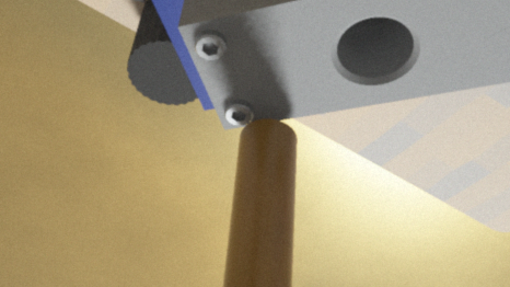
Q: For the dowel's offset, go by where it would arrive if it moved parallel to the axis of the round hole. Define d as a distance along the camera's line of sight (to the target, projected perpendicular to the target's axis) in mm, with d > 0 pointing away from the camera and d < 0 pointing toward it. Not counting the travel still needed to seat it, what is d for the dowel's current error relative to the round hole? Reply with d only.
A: 21
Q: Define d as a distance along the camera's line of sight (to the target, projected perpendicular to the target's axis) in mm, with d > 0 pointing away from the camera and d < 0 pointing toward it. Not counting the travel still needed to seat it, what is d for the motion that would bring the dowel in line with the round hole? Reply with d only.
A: -21
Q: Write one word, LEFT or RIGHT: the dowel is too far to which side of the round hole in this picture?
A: LEFT
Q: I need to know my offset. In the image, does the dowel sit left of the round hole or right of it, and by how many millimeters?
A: Left of it, 23 mm
